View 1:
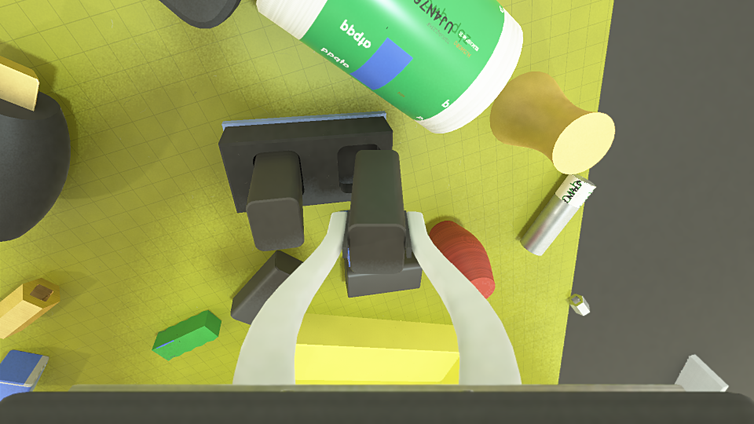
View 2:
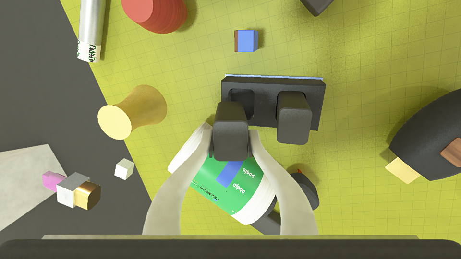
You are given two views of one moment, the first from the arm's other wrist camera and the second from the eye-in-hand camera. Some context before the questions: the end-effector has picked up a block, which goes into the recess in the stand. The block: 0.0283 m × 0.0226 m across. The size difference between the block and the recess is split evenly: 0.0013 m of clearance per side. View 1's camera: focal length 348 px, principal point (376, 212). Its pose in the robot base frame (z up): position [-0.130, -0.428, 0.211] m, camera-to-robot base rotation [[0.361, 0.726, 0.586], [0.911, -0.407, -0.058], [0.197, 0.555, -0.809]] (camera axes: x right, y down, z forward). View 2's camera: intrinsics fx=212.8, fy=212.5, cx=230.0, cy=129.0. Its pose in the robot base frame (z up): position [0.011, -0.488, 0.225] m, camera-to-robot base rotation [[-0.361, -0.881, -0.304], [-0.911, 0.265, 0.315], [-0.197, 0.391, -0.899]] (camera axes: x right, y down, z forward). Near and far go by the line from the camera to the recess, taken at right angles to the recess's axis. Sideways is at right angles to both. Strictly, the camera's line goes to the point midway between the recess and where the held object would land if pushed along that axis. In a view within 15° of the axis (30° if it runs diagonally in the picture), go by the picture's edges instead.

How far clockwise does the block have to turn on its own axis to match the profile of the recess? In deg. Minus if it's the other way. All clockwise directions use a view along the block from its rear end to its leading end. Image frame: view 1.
1
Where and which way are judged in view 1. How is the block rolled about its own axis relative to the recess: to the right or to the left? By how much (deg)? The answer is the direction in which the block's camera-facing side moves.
1° left
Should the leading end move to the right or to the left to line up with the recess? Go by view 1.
left
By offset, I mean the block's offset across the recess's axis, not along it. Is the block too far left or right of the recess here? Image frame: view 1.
right
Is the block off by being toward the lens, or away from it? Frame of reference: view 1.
Toward the lens, 4.1 mm.
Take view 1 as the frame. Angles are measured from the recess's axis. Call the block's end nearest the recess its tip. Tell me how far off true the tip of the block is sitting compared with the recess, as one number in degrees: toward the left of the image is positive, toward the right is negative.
-12°
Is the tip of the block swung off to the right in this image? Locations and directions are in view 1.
Yes.
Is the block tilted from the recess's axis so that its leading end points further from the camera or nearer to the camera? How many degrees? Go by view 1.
1° nearer
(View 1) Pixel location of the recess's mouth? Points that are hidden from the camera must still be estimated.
(359, 169)
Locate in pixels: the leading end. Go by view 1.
(377, 172)
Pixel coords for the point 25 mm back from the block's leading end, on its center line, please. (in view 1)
(377, 200)
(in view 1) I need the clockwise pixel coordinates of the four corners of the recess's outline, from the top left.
(336, 146), (381, 143), (380, 190), (339, 194)
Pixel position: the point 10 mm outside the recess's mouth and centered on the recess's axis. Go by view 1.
(362, 177)
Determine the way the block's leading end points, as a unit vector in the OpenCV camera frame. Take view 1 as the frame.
[0.00, -0.63, 0.78]
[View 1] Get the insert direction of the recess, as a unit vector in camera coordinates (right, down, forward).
[-0.20, -0.55, 0.81]
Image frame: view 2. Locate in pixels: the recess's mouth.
(240, 104)
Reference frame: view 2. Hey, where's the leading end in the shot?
(230, 116)
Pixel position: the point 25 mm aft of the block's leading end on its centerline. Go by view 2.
(230, 125)
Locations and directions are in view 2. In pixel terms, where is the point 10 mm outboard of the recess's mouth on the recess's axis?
(239, 107)
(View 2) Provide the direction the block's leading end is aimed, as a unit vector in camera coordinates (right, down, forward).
[0.00, -0.33, 0.94]
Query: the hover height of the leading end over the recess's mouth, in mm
17.8
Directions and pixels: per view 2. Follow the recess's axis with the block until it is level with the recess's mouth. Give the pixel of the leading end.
(233, 110)
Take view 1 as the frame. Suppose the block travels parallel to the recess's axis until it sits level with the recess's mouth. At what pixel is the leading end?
(371, 158)
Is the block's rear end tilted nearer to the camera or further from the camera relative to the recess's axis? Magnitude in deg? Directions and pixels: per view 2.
9° nearer
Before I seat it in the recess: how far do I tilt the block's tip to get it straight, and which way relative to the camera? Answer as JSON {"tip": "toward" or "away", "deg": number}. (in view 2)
{"tip": "toward", "deg": 9}
